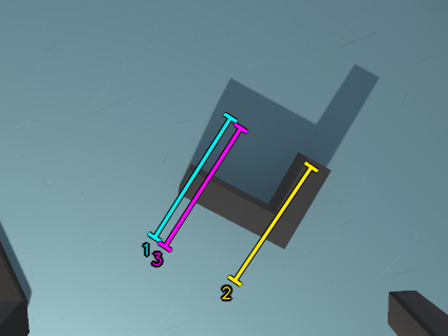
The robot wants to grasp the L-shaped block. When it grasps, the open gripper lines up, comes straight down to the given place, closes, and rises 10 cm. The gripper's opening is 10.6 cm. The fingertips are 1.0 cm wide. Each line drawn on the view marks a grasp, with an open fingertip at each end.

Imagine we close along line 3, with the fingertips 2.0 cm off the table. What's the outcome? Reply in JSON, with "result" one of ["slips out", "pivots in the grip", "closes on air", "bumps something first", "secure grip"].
{"result": "secure grip"}
